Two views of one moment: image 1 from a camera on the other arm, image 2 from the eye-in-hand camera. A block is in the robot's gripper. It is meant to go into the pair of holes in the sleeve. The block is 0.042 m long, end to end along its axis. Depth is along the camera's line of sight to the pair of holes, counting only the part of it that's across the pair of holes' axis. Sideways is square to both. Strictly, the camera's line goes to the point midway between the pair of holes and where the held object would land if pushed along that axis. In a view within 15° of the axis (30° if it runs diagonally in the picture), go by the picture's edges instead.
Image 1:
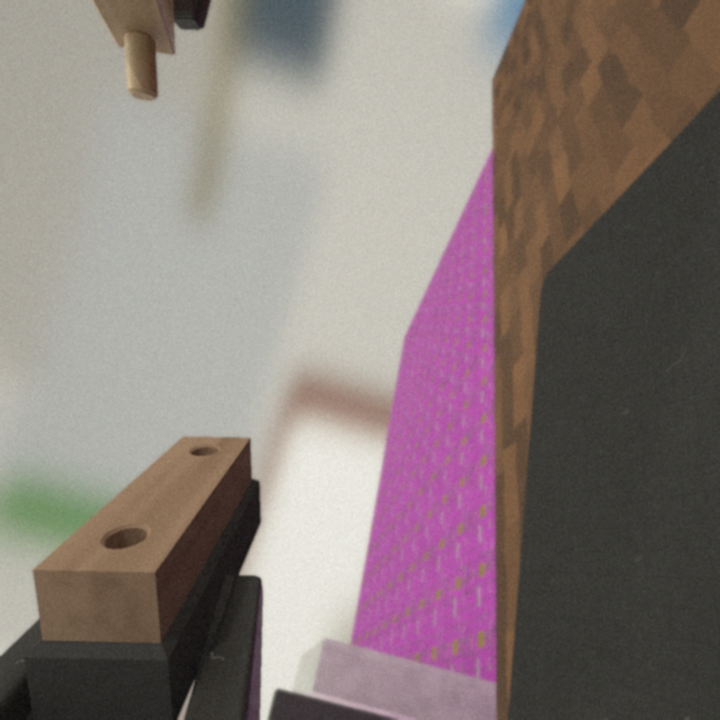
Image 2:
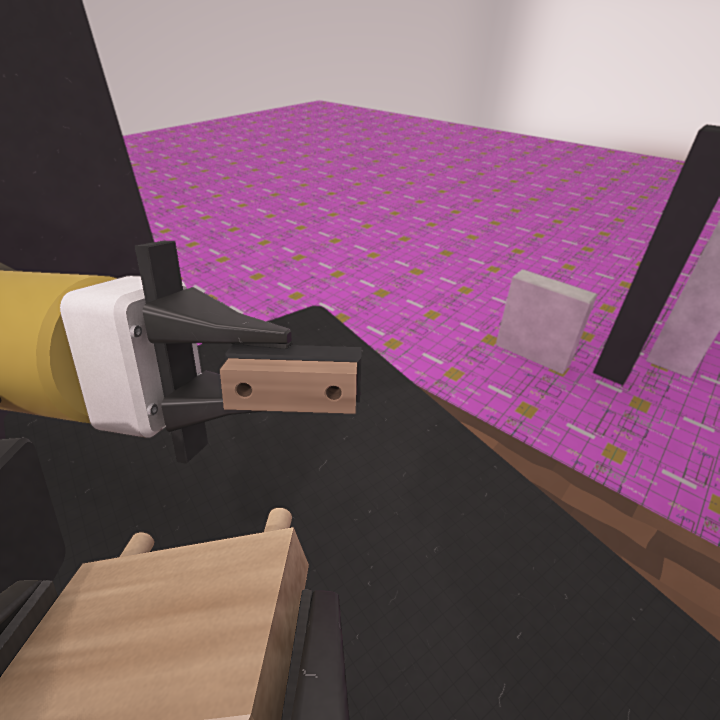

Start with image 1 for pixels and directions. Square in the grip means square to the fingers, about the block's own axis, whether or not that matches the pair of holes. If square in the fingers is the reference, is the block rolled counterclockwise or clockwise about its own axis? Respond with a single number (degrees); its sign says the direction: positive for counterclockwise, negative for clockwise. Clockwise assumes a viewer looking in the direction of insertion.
16

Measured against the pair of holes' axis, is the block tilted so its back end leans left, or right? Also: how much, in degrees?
1° right

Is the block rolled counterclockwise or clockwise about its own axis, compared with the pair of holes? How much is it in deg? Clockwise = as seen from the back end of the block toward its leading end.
16° counterclockwise

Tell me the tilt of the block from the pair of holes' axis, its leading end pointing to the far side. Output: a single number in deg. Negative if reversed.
1

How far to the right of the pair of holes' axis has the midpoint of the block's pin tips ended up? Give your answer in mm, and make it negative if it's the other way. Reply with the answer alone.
-2.9

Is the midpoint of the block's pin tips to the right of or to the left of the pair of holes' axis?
Left

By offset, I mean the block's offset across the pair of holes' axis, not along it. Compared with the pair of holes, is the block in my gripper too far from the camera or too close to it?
It's too close to the camera.
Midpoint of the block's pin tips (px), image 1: (120, 56)
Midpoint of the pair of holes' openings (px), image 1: (173, 484)
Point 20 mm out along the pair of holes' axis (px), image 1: (165, 377)
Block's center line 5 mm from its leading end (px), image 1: (117, 16)
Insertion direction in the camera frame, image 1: [-0.01, 0.98, 0.19]
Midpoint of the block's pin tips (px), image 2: (211, 527)
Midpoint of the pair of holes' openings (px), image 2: (288, 392)
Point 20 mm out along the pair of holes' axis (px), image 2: (278, 420)
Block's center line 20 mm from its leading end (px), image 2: (173, 610)
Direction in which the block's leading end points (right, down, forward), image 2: [0.03, -0.40, 0.91]
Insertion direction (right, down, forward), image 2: [0.02, -0.38, 0.92]
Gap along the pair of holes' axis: 67.7 mm
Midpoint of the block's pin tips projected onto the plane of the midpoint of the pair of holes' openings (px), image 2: (273, 390)
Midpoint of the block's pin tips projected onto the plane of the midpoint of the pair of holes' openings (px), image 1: (155, 499)

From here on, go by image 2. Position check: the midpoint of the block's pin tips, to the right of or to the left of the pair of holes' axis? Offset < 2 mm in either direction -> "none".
Left

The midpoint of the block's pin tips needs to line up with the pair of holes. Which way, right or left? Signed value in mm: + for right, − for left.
5.4
